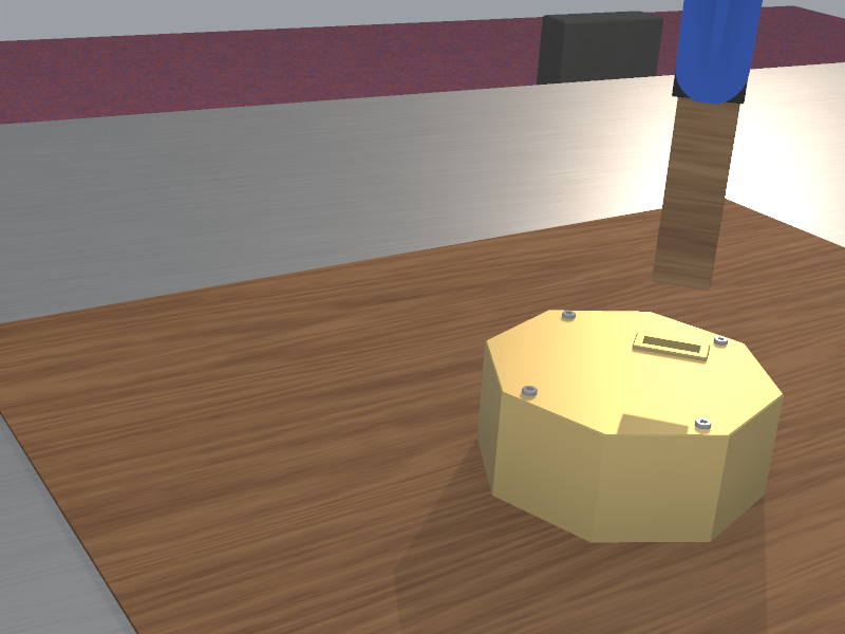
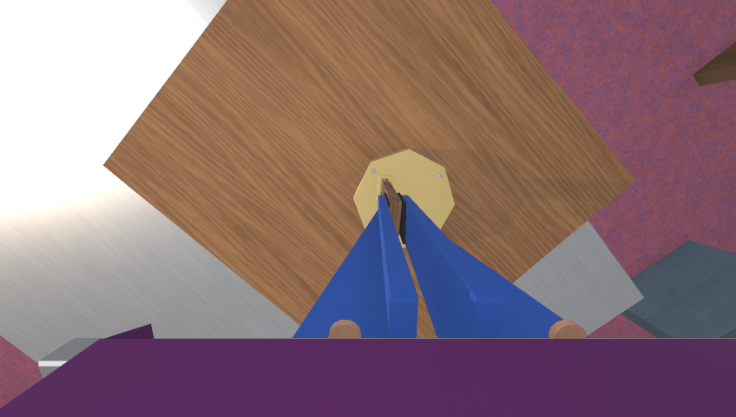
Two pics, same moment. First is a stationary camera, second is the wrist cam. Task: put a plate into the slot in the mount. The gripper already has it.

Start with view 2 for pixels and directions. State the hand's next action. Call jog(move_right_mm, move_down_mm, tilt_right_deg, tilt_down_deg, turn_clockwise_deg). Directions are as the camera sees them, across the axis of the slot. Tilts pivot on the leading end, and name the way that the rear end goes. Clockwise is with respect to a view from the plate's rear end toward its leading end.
jog(0.1, 0.0, 0, 0, 0)
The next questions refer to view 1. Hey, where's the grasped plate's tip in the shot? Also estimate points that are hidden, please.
(681, 283)
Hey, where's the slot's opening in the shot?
(671, 344)
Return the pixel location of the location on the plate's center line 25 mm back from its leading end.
(691, 213)
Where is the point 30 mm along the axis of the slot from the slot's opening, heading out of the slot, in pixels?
(684, 263)
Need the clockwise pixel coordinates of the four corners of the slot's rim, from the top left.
(644, 335), (701, 345), (699, 353), (642, 343)
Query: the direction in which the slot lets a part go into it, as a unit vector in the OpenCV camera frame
[-0.05, 0.91, 0.41]
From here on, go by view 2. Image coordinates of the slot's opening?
(384, 188)
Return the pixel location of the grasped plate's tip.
(385, 192)
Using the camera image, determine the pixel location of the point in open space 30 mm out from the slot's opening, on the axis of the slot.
(386, 193)
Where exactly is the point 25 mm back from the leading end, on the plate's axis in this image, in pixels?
(387, 197)
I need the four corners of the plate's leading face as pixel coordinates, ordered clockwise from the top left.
(382, 181), (390, 181), (388, 203), (381, 202)
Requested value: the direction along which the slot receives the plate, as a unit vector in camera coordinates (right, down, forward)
[0.00, -0.21, 0.98]
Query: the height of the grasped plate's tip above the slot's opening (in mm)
22.9
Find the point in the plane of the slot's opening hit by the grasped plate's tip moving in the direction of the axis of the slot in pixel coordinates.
(384, 188)
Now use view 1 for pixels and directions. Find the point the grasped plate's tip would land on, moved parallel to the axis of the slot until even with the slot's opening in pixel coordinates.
(671, 344)
